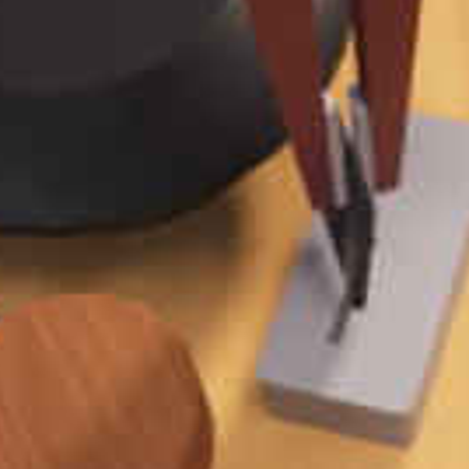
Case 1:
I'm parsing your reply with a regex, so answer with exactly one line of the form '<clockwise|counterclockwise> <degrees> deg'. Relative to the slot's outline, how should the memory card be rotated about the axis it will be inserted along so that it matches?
clockwise 34 deg

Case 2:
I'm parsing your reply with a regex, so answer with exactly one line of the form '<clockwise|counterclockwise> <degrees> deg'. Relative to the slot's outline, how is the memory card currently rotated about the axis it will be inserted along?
counterclockwise 34 deg

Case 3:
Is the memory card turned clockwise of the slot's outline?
No.

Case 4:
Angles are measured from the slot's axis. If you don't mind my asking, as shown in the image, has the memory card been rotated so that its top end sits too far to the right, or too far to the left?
Its top end sits 7° too far to the right.

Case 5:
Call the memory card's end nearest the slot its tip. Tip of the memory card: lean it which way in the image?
Right

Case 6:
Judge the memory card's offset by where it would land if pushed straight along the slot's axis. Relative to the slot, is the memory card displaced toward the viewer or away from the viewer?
Away from the viewer

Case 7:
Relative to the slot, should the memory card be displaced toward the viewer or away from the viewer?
Toward the viewer

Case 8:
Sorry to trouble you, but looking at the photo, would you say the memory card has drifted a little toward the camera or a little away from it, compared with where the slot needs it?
away
